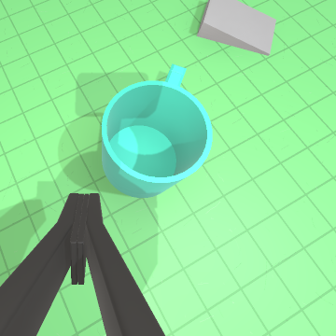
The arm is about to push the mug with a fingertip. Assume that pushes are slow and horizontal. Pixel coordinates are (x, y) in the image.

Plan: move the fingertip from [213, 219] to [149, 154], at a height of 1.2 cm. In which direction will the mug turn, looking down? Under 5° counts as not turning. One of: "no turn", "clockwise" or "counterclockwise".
no turn
